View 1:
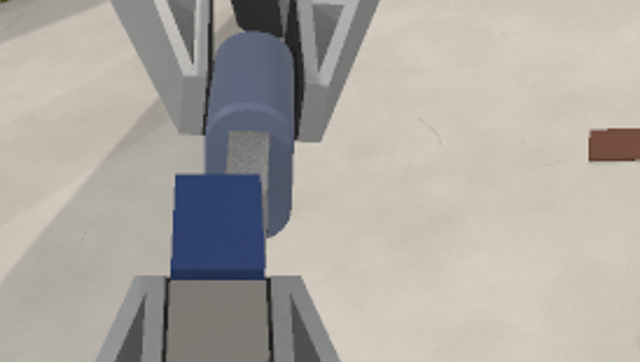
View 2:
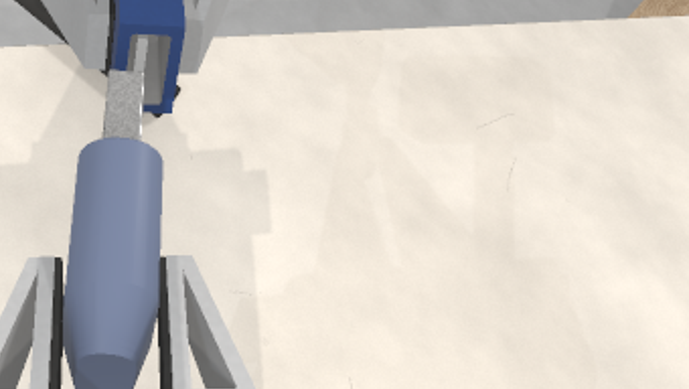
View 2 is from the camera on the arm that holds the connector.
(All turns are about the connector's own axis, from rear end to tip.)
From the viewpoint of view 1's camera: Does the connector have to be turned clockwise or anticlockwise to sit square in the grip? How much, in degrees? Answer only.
Clockwise, 3.8°

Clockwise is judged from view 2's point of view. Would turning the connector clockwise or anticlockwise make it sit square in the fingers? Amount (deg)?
Anticlockwise, 3.8°
